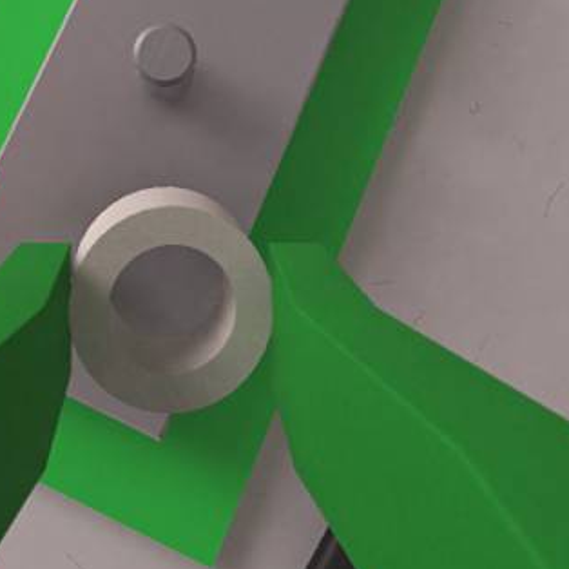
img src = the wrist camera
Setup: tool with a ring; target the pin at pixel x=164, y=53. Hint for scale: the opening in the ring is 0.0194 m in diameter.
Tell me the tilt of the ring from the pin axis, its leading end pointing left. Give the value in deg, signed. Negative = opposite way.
4
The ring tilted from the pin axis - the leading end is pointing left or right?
left
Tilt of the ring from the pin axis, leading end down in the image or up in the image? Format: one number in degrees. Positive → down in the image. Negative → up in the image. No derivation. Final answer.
-10
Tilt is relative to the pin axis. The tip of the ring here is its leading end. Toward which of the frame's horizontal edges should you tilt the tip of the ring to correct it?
Toward the bottom edge
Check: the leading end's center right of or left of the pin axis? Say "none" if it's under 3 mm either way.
none
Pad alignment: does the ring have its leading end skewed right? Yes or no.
no
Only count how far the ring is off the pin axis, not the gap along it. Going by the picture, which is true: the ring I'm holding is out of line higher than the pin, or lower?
lower
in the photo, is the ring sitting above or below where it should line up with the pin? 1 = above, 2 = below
2
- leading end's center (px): (164, 278)
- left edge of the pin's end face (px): (138, 53)
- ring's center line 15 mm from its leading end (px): (171, 307)
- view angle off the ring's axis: 17°
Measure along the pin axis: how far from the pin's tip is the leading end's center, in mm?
Unclear from nearly end-on: about 7 to 25 mm. A side view would help.
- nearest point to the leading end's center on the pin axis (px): (164, 43)
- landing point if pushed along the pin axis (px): (165, 270)
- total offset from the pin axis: 40.0 mm
